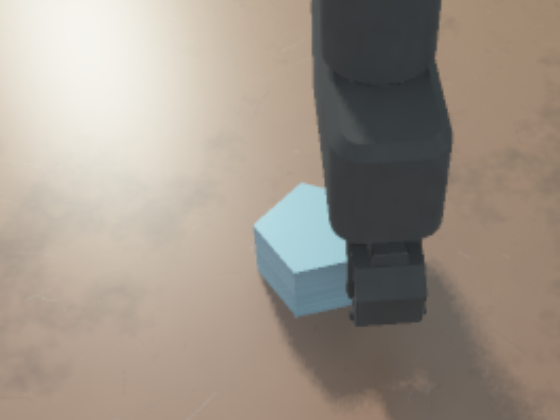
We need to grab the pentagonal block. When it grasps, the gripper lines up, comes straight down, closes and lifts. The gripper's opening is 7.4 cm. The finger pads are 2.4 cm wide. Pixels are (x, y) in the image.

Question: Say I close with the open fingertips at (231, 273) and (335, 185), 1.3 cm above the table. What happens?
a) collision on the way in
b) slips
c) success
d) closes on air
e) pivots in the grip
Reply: c
